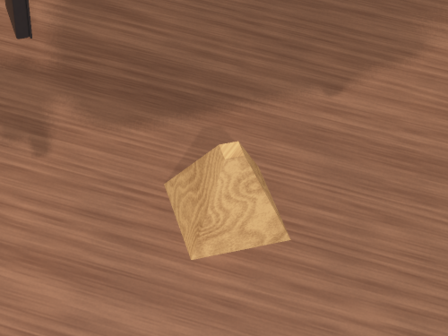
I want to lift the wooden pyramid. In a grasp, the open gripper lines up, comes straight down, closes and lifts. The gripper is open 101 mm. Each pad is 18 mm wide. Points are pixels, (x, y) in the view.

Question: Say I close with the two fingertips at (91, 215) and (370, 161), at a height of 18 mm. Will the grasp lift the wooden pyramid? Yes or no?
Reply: Yes
